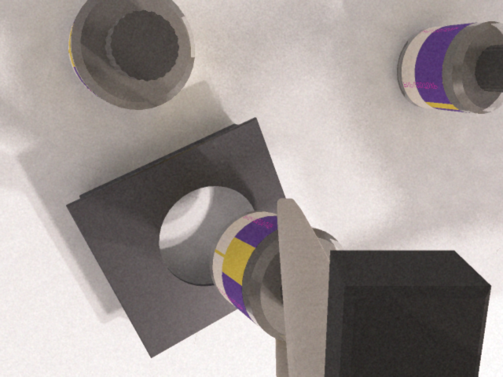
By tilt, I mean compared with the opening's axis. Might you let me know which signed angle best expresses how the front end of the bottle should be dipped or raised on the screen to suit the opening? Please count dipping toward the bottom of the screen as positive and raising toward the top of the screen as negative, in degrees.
-6°
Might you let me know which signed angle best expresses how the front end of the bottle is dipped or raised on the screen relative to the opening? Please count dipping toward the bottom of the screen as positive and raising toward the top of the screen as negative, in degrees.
+6°
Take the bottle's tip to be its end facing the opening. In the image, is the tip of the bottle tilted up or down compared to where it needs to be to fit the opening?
down
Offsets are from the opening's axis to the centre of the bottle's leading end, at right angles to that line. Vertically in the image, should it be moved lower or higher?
Higher
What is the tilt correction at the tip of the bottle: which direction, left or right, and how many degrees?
Right, 4°
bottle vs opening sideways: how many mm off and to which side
9.9 mm, right
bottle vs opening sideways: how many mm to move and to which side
9.9 mm, left
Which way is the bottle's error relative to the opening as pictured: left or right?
Right
